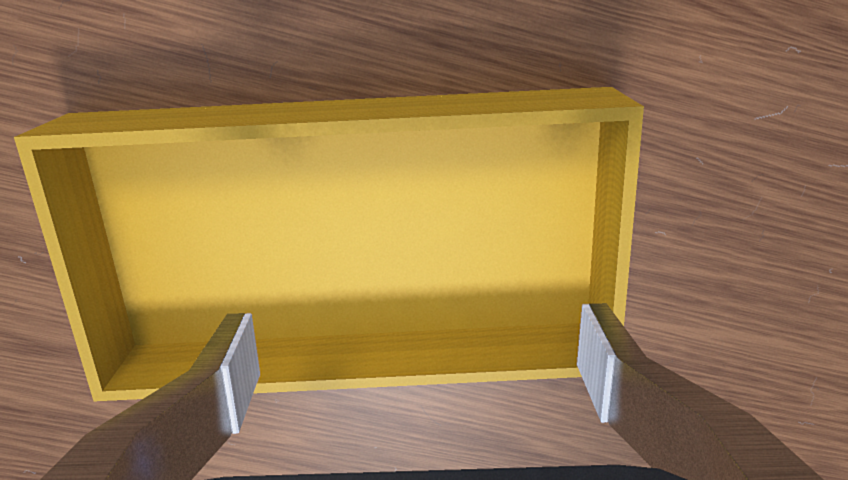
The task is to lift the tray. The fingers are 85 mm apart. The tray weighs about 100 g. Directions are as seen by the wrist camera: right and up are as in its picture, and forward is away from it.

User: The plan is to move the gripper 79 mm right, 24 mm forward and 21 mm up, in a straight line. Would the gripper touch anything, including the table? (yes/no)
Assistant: no

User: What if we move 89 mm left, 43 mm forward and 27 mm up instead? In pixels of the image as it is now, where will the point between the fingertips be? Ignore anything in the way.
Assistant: [148, 238]

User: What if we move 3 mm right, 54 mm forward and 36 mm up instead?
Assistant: [427, 210]

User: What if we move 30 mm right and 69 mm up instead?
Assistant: [530, 77]

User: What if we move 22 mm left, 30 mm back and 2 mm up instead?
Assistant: [313, 352]

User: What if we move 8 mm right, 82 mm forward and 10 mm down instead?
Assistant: [441, 332]

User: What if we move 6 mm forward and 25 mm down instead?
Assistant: [418, 427]

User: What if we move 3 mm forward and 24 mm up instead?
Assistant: [418, 248]

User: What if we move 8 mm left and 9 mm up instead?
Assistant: [386, 303]
